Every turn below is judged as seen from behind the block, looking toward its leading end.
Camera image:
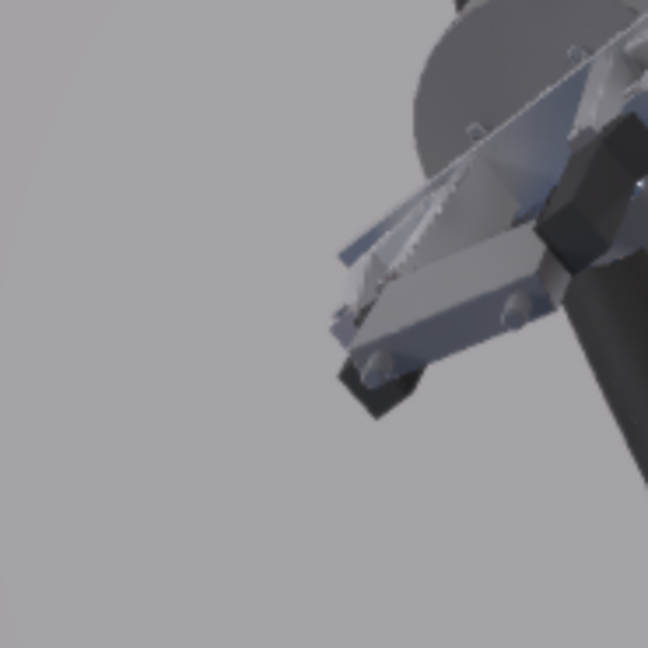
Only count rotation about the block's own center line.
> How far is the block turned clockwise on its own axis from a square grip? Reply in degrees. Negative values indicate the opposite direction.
-13
